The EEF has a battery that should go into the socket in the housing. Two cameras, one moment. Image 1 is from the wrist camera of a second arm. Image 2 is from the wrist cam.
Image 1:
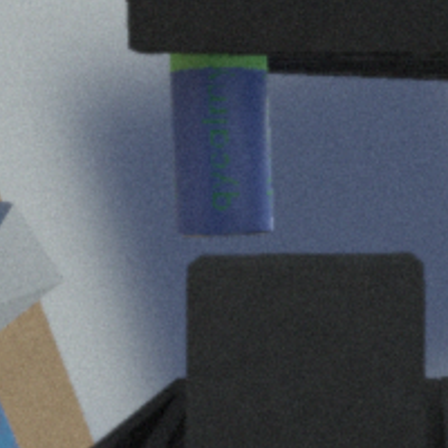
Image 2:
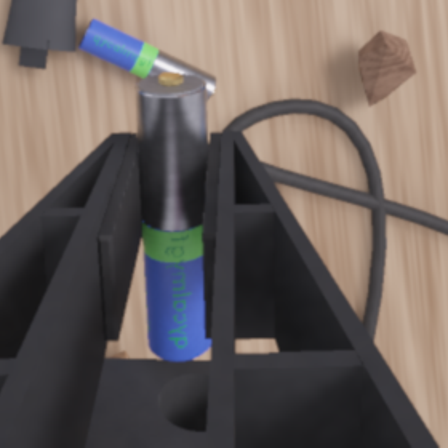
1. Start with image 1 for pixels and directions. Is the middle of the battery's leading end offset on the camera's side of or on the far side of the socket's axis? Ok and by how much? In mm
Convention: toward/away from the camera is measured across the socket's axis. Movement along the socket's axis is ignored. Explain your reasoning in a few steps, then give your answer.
Image 1: leading end at [225, 234], socket at [313, 264]
Image 2: leading end at [180, 341], socket at [198, 401]
Let g be the gap along the axis, d the offset away from image 1's camera, and s the offset to the right in image 1
s ≈ -9.8 mm
In image 1 it looks 3.3 mm out along the axis: 1.0 g - 0.05 d = 3.3
In image 2 it looks -3.9 mm across the axis (right is positive): 0.97 d + 0.22 s = -3.9
Solving: g = 3.2 mm, d = -1.8 mm
=> 1.8 mm to the camera's side
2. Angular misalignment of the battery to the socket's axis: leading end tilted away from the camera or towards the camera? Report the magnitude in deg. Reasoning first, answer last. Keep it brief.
Leading end at [225, 234]
10 mm back along its center line: [221, 143]
If it were straight, that would be at [225, 144]
The difference has a component of 1.8 px towards the camera
At about 1.53 px/mm, that's 1.8 / 1.53 = 1.2 mm
Its rear end leans asin(1.2 / 10) = 7° that way, so its leading end points away from the camera
=> 7° away
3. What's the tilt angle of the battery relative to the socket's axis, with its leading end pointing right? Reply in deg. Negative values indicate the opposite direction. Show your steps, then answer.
Leading end at [225, 234]
10 mm back along its center line: [221, 143]
If it were straight, that would be at [225, 144]
The difference has a component of 3.5 px left
At about 9.24 px/mm, that's 3.5 / 9.24 = 0.4 mm
Its rear end leans asin(0.4 / 10) = 2° that way, so its leading end points right
=> 2
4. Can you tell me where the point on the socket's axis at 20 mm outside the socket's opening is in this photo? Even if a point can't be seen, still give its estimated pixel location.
[313, 88]
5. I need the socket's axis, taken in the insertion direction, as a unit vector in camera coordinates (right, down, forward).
[0.01, 1.00, -0.08]
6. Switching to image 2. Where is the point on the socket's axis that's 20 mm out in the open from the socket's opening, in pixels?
[211, 287]
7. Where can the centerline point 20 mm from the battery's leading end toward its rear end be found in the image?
[176, 230]
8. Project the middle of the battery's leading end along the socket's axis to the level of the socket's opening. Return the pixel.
[178, 358]
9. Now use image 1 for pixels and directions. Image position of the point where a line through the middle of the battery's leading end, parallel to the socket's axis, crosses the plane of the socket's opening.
[224, 263]
